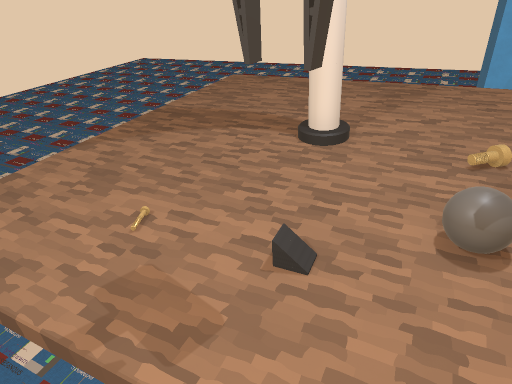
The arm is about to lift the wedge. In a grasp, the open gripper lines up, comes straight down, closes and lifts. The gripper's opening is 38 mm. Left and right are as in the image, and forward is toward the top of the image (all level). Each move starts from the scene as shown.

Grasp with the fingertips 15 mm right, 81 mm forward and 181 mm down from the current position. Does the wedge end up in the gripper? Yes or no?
No

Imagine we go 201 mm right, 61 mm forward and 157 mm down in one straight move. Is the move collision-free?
No.

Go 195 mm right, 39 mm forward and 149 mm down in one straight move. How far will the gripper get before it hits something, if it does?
About 241 mm
